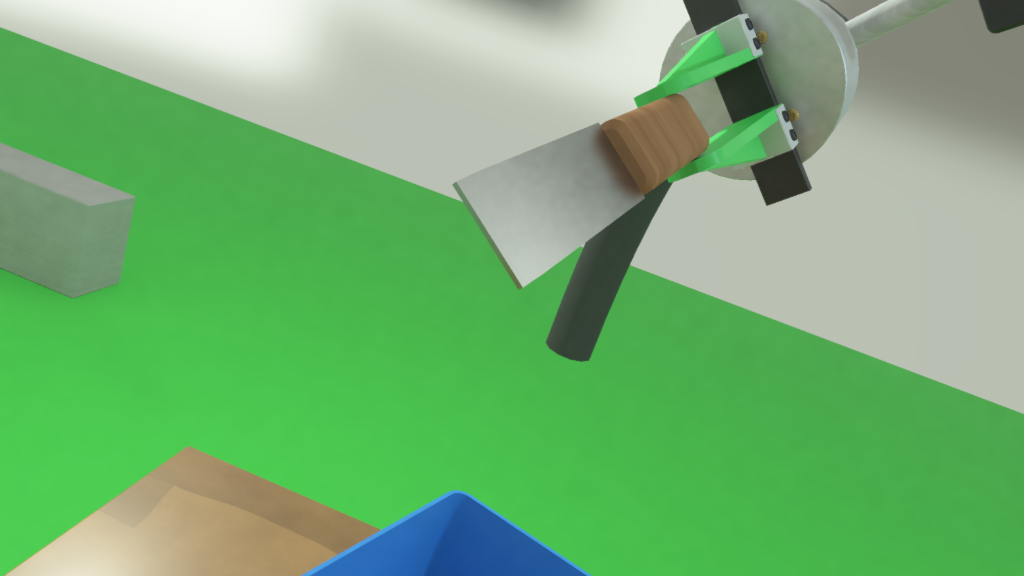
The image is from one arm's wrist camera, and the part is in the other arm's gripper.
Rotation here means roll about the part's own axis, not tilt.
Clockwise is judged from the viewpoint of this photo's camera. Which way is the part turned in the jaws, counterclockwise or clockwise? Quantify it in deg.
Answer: Counterclockwise, 9 degrees

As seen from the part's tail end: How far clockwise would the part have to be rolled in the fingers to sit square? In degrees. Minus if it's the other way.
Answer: -9

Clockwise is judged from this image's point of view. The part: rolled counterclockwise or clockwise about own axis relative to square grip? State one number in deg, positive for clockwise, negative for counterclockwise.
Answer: -9
